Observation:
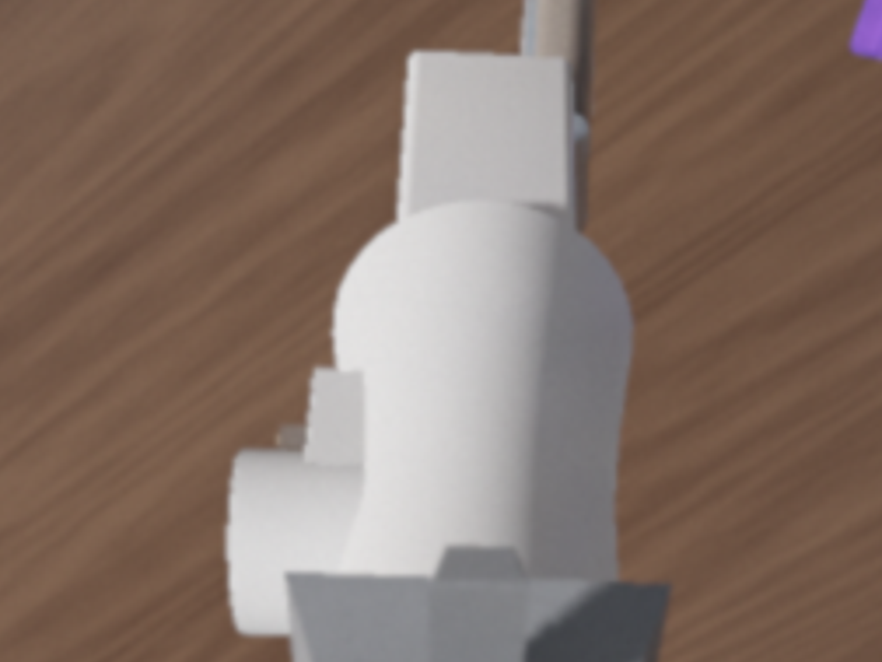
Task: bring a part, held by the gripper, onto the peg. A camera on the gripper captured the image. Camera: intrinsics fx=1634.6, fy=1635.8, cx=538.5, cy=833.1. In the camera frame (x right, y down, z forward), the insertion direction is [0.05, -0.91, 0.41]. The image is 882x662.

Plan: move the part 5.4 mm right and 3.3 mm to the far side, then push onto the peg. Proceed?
No. Swing the part's back end 2° left and 8° to the far side, pivoting on its leading end. Twist it 3° counterclockwise, as seen from its back end. Then make that move, and guide it straight on.
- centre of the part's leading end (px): (488, 171)
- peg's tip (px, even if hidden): (551, 192)
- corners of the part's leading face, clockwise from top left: (409, 48), (573, 56), (557, 278), (413, 272)
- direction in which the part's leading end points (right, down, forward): [0.00, -0.85, 0.53]
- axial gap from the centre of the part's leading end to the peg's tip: 1.8 mm
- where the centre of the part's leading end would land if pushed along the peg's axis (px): (489, 155)
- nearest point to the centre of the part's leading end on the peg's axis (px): (550, 208)
